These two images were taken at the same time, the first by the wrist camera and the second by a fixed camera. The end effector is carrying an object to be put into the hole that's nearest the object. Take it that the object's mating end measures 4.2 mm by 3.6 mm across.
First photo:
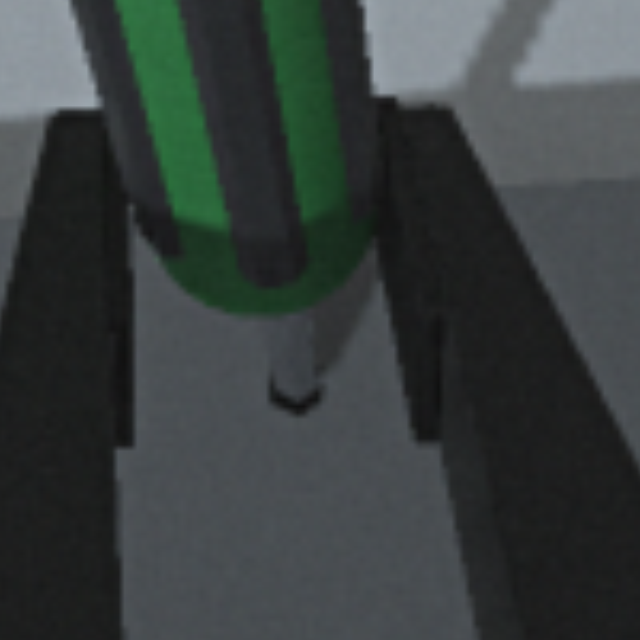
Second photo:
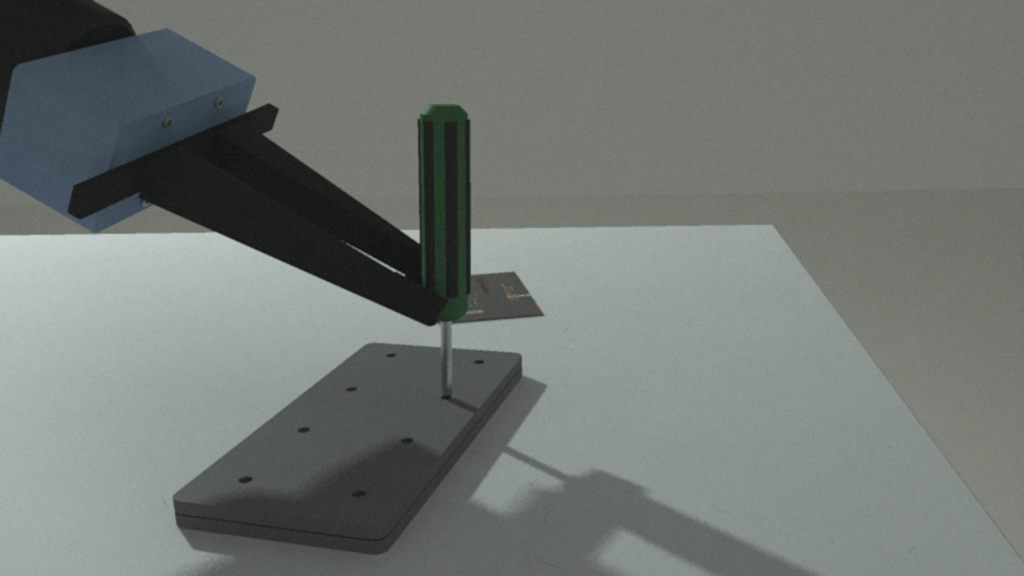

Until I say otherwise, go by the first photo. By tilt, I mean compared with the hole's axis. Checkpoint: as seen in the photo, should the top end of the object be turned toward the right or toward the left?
right
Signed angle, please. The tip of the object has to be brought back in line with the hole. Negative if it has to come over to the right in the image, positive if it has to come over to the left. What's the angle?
2°
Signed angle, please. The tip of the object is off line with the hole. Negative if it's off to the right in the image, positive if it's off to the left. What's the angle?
-2°
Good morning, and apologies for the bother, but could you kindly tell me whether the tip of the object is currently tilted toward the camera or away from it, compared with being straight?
Toward
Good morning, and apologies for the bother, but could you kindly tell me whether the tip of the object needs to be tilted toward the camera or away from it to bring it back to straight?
Away
